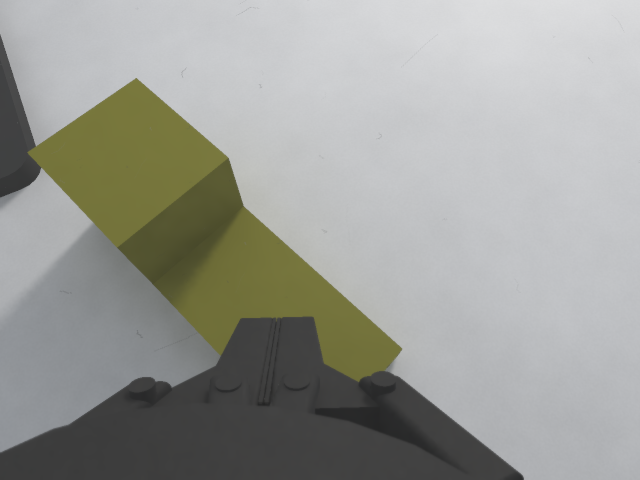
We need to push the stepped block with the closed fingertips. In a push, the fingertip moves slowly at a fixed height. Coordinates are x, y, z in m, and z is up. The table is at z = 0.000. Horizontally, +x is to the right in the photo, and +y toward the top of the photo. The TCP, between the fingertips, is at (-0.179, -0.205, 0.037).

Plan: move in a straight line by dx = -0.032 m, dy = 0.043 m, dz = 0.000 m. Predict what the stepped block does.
It slides along with almost no turn.

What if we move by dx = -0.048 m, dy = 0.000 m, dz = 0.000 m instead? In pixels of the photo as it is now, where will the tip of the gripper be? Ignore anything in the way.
(80, 348)

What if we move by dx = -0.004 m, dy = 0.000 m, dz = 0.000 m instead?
(262, 348)

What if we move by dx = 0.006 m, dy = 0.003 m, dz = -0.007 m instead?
(302, 341)
